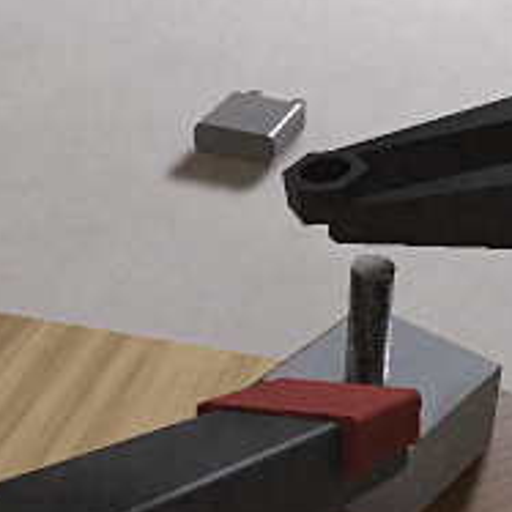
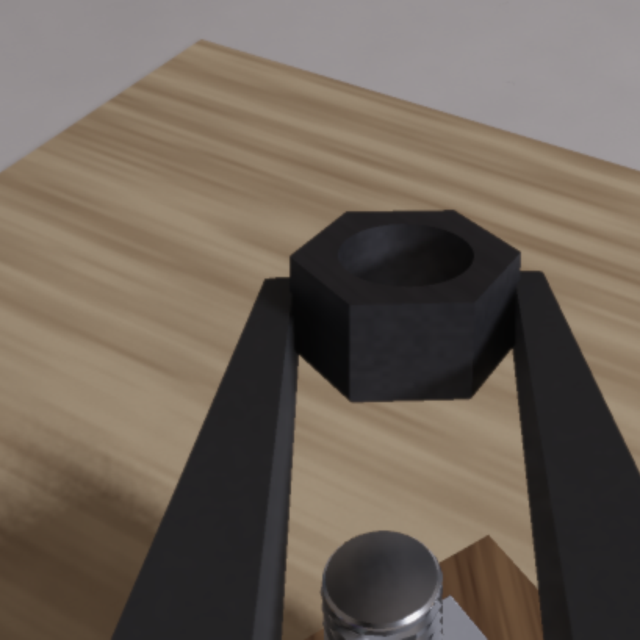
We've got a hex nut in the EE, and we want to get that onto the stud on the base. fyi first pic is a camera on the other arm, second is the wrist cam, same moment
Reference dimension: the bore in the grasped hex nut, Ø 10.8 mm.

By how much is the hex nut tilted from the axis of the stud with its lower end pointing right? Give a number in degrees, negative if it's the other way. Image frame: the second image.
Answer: -2
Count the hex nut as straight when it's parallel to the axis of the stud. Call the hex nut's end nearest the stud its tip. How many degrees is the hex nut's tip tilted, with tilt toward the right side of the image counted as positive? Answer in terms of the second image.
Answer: -2°
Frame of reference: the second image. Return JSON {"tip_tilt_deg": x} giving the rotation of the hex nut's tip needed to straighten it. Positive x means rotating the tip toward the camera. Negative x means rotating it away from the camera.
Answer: {"tip_tilt_deg": -11}
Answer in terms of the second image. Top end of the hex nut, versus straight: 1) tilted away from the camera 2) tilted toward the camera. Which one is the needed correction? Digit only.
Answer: 2
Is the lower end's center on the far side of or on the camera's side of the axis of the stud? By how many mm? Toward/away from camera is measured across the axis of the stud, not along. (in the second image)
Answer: far side, 9.6 mm
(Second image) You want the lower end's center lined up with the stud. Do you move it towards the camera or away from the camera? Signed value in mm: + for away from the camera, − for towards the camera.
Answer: -9.6
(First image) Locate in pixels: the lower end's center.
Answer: (331, 204)
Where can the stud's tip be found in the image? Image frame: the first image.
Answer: (373, 265)
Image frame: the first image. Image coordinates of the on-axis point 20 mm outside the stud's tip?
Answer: (379, 184)
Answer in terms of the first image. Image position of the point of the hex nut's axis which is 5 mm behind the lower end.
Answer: (327, 184)
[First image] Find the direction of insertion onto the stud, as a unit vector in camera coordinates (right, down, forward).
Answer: [-0.07, 0.88, 0.48]
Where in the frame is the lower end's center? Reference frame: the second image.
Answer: (404, 348)
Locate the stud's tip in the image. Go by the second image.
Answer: (381, 575)
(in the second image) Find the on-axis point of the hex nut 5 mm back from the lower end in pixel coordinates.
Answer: (405, 293)
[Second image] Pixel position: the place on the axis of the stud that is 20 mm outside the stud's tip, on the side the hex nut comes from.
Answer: (374, 388)
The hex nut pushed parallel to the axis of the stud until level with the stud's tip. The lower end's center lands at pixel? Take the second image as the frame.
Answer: (407, 482)
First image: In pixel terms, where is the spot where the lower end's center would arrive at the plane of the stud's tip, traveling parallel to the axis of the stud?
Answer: (328, 266)
